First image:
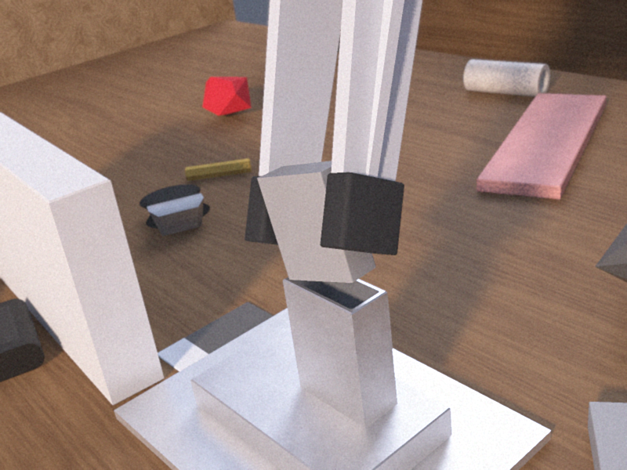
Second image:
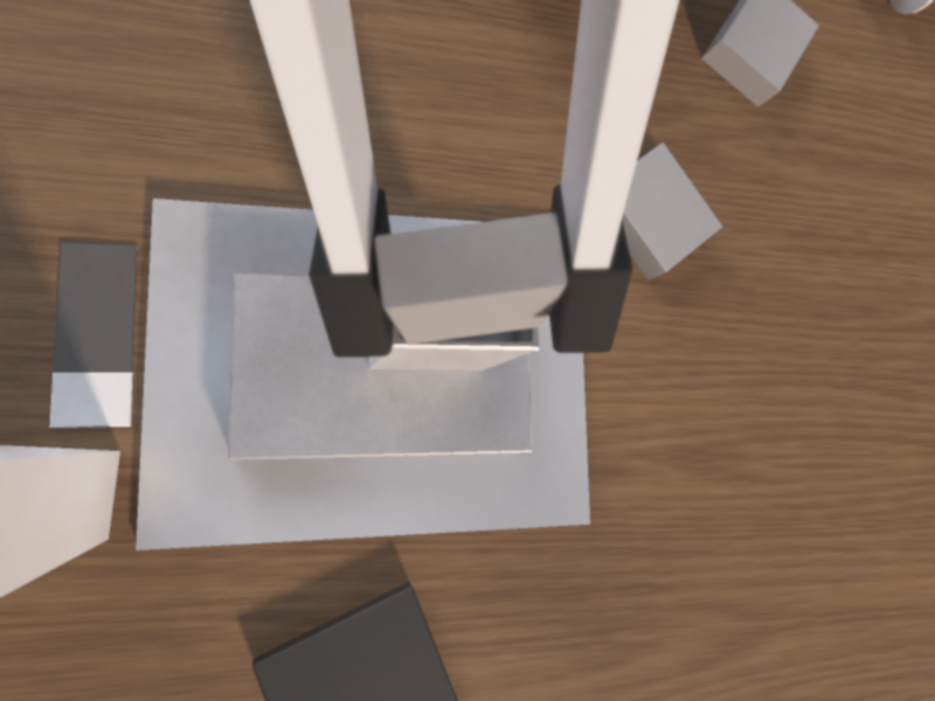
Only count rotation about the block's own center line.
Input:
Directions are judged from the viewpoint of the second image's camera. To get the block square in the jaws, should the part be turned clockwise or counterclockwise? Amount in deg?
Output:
Clockwise, 7°
